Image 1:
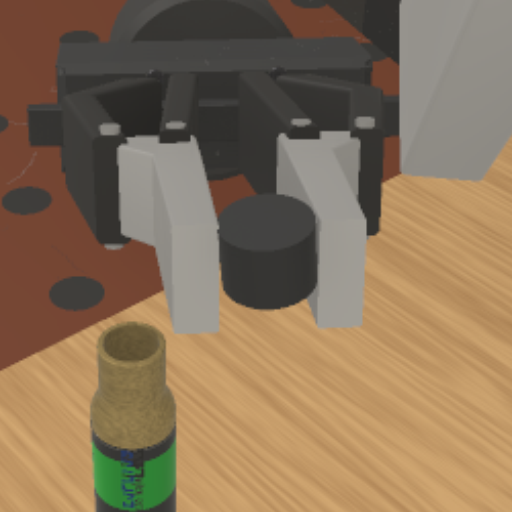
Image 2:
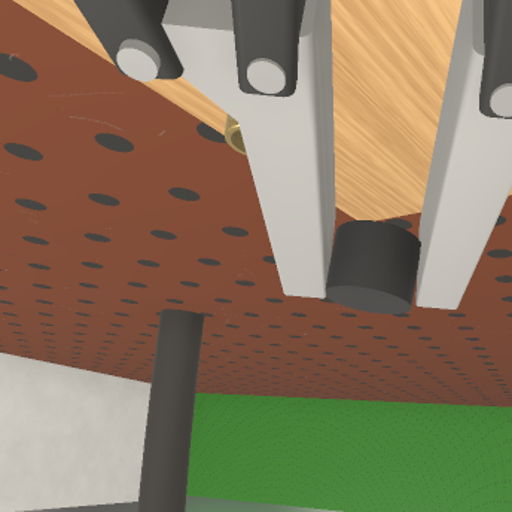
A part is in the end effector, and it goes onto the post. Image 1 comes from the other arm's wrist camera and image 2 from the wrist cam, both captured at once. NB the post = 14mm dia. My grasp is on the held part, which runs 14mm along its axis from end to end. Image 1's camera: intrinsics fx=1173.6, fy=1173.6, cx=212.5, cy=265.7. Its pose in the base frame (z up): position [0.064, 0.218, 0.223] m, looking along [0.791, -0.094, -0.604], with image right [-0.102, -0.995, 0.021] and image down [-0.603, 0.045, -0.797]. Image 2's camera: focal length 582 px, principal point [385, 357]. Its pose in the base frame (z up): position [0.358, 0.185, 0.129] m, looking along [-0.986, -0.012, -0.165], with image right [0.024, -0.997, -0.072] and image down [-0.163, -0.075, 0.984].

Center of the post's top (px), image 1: [131, 343]
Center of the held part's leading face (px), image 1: [269, 280]
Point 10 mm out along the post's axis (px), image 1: [130, 304]
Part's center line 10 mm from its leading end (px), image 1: [266, 238]
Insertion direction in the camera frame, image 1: [-0.02, 0.80, 0.60]
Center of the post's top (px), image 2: [258, 143]
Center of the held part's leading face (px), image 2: [379, 238]
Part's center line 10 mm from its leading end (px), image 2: [371, 282]
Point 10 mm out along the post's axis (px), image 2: [253, 188]
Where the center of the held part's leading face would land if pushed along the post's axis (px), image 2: [385, 162]
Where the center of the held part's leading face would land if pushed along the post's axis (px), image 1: [265, 348]
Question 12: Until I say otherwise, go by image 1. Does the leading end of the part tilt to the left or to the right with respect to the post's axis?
Right
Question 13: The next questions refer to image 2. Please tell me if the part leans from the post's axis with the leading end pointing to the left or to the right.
Right
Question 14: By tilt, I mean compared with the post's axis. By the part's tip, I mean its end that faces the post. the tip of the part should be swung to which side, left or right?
left
